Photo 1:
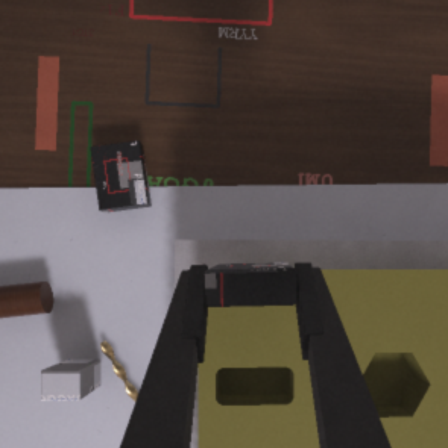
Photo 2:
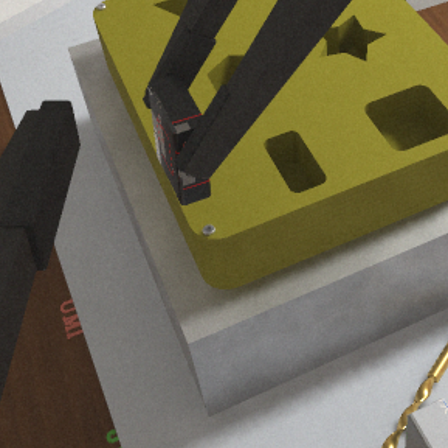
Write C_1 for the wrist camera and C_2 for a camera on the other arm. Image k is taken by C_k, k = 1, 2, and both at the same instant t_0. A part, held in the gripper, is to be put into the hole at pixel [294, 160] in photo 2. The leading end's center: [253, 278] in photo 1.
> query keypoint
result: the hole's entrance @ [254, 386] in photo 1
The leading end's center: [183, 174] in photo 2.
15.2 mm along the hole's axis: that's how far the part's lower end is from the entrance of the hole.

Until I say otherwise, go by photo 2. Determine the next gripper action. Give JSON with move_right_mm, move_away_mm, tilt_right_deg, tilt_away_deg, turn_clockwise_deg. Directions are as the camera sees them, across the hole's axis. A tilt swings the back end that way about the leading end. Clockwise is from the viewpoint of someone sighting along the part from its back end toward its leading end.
{"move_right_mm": 41.8, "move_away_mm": 12.0, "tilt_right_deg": -5, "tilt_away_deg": 0, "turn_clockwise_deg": 1}
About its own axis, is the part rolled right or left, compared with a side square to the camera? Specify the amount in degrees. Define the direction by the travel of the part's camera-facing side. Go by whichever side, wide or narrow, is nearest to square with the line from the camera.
Right, 15.7°
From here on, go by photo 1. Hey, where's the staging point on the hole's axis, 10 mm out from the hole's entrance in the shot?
[255, 391]
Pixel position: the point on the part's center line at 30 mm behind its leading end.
[251, 285]
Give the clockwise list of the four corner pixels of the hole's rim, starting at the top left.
[215, 367], [293, 367], [293, 404], [215, 405]
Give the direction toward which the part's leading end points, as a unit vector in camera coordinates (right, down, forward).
[-0.02, -0.06, 1.00]
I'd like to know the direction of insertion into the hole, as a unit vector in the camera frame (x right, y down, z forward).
[-0.04, 0.01, 1.00]
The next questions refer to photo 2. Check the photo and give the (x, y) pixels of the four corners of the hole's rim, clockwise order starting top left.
[260, 141], [295, 128], [329, 181], [293, 195]
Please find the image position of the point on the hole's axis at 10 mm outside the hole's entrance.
[292, 143]
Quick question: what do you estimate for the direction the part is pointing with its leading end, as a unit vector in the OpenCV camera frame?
[-0.04, 0.72, 0.69]
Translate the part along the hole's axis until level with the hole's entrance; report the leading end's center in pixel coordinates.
[189, 201]
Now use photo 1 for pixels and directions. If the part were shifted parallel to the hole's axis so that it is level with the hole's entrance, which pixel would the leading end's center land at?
[252, 278]
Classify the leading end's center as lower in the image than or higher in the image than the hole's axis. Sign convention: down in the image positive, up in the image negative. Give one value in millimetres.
-43.5
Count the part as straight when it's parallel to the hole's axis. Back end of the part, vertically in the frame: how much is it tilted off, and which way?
4.6°, down
